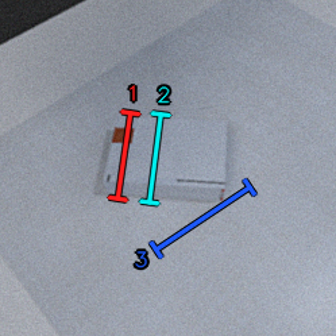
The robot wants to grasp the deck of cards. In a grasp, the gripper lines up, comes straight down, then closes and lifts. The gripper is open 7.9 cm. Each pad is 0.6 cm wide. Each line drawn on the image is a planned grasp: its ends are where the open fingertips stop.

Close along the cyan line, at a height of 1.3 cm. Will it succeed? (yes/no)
yes
